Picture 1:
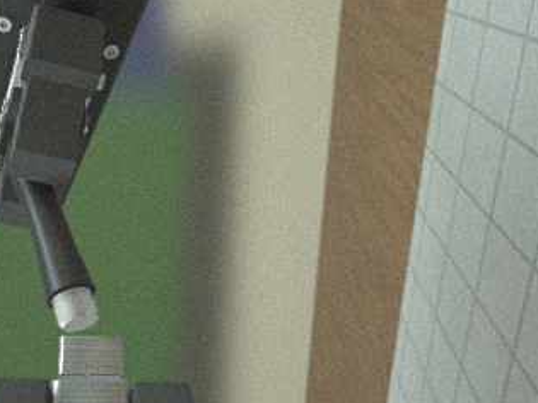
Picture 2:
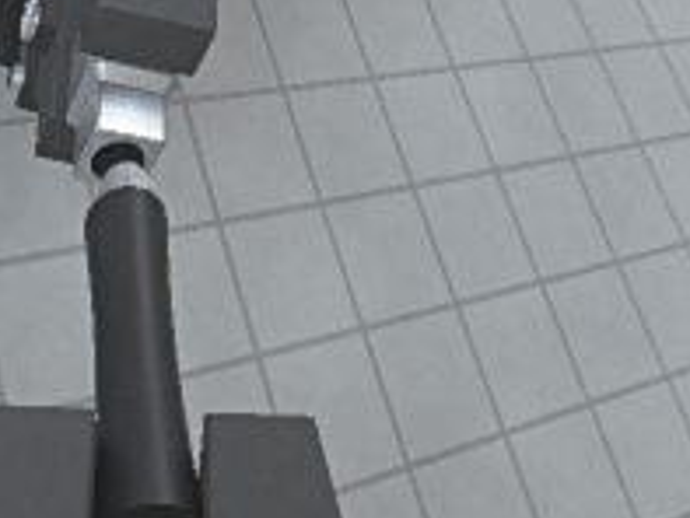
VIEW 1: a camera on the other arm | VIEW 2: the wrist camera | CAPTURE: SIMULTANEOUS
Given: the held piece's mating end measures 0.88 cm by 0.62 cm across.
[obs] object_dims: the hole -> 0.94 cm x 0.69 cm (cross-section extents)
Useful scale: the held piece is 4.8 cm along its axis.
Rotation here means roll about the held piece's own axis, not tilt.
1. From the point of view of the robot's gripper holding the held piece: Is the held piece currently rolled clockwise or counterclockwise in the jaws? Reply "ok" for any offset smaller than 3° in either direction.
Clockwise
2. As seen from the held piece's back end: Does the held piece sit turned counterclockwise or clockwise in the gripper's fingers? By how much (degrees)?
Clockwise, 15°
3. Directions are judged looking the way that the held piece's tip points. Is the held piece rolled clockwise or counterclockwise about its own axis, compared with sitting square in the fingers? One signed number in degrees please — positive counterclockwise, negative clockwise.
-15
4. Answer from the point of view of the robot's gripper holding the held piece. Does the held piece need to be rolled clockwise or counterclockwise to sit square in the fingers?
Counterclockwise
